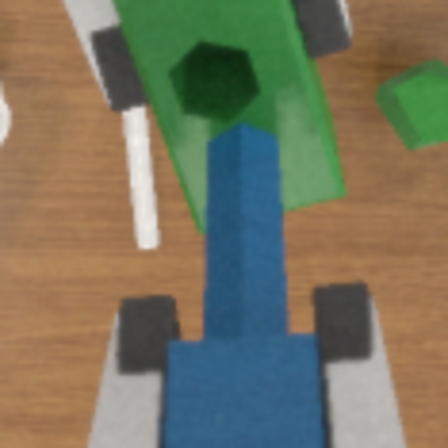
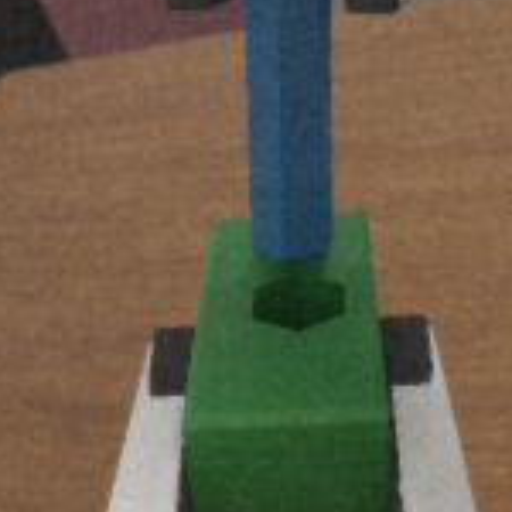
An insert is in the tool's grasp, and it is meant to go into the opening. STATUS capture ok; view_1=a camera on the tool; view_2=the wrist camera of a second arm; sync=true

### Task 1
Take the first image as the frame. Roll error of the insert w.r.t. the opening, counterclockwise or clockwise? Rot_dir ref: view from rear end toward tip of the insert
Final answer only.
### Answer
Clockwise
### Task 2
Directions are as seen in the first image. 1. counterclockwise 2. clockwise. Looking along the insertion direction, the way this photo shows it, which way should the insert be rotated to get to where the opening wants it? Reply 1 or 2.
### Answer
1
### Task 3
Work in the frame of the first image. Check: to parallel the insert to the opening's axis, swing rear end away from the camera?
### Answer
No
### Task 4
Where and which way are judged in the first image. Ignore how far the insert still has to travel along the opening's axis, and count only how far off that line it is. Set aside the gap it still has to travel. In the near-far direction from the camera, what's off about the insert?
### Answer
It's too far from the camera.
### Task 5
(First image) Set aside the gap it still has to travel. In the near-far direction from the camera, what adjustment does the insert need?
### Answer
Move it nearer the camera.
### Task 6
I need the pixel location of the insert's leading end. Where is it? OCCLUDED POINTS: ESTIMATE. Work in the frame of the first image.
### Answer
(244, 153)
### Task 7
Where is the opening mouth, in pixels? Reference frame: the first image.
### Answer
(214, 82)
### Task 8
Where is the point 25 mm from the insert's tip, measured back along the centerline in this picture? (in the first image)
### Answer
(246, 266)
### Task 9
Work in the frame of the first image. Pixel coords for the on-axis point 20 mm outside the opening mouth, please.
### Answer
(213, 146)
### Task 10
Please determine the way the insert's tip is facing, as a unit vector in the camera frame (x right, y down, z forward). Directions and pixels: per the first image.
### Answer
[0.00, -0.59, 0.81]
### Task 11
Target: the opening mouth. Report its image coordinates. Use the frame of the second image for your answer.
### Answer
(298, 301)
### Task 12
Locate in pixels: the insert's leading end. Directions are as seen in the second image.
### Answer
(292, 248)
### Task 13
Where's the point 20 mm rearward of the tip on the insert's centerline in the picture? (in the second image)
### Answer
(290, 115)
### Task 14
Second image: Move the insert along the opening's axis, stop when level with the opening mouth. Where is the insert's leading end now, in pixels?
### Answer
(292, 254)
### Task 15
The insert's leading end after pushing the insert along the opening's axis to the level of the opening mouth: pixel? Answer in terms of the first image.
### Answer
(244, 150)
